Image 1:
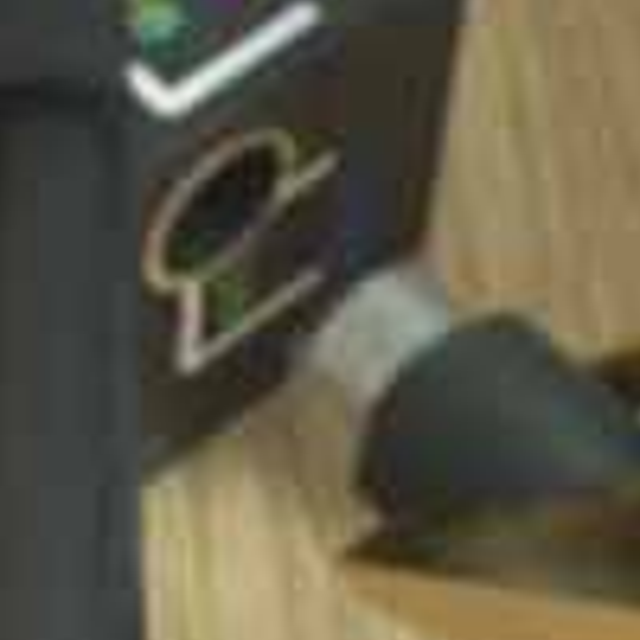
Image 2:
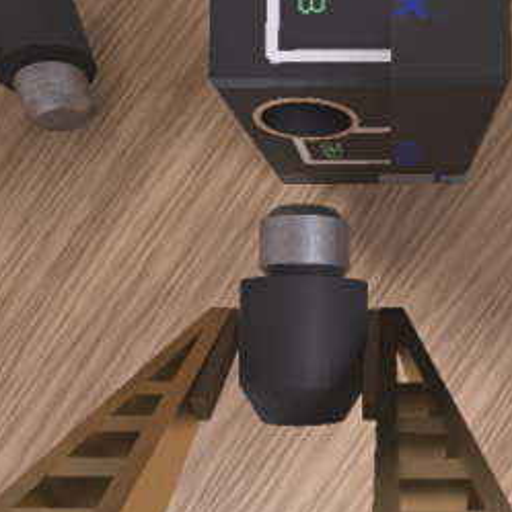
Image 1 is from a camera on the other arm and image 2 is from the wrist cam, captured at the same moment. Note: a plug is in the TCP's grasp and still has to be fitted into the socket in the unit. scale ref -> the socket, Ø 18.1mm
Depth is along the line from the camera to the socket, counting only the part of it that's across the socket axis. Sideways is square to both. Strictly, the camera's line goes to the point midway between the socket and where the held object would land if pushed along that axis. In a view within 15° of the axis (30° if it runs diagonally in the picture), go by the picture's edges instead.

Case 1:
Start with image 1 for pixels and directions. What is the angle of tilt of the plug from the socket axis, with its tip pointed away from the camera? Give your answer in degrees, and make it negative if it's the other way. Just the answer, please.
0.0
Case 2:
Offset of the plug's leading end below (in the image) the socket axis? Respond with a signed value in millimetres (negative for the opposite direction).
0.1
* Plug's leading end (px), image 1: (341, 319)
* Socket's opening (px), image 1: (221, 211)
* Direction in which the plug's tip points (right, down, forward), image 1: [-0.65, -0.59, 0.48]
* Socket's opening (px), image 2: (306, 120)
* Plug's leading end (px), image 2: (305, 211)
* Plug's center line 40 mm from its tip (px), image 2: (303, 417)
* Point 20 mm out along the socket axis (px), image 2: (305, 221)
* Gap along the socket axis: 18.1 mm
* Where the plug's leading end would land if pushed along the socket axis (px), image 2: (306, 120)
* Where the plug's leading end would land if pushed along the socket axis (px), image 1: (220, 211)
